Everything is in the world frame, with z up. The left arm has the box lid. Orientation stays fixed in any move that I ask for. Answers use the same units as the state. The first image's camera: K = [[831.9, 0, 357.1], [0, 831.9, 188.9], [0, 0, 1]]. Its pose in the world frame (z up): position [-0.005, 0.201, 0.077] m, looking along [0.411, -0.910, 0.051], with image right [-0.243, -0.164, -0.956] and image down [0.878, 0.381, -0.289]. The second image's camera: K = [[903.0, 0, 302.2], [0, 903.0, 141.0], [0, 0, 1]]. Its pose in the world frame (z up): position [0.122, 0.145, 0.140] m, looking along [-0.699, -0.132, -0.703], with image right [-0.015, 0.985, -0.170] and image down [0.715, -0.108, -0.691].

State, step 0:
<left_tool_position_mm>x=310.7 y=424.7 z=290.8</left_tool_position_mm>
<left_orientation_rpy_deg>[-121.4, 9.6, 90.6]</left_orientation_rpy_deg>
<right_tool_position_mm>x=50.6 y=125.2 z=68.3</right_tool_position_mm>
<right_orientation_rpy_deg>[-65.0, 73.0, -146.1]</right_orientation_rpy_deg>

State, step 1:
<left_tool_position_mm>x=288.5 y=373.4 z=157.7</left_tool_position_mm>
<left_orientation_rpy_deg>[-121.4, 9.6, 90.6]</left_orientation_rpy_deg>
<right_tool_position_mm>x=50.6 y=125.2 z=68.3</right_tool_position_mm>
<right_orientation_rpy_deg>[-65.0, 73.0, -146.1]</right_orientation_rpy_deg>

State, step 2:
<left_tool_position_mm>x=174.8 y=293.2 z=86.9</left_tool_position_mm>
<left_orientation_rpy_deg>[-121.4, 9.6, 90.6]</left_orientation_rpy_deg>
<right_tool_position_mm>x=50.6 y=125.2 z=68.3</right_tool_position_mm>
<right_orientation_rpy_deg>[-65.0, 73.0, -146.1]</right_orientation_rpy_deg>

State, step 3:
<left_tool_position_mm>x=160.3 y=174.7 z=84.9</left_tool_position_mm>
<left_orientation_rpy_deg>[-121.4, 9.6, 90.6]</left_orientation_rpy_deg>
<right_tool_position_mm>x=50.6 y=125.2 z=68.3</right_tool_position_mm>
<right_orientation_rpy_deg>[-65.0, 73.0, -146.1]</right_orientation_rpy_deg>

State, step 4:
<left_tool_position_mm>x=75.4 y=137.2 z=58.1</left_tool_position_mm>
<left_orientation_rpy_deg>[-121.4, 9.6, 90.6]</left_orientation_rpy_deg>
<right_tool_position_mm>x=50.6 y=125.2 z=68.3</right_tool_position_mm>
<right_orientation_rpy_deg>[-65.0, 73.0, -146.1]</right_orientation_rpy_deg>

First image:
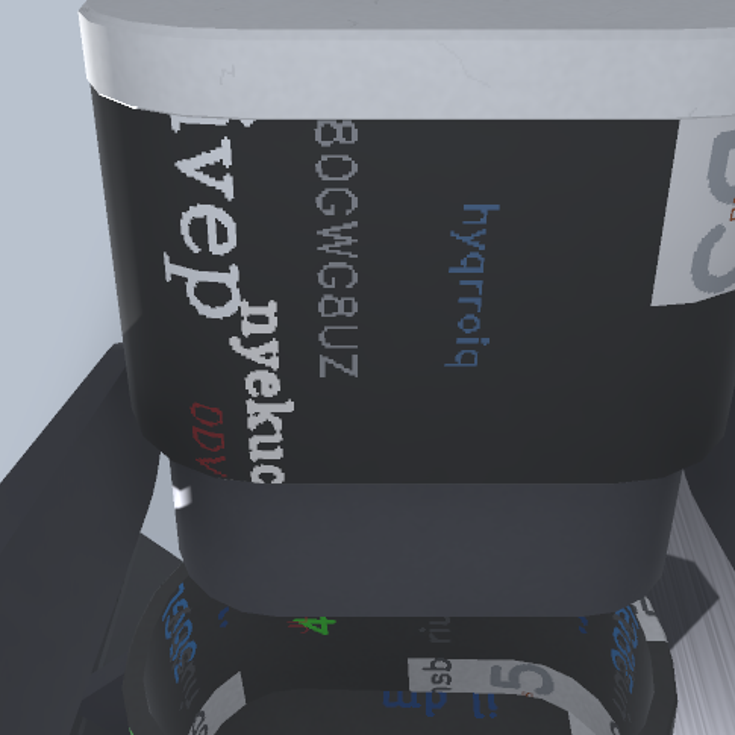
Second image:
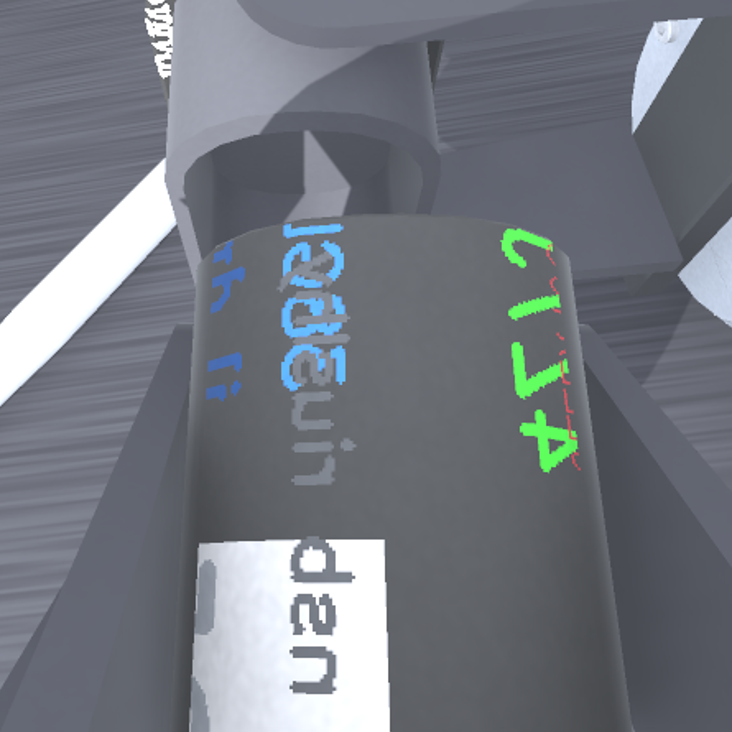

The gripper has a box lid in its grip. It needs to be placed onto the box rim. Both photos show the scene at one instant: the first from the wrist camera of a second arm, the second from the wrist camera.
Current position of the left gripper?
x=75.4 y=137.2 z=58.1

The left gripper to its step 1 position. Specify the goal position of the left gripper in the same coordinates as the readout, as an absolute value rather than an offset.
x=288.5 y=373.4 z=157.7
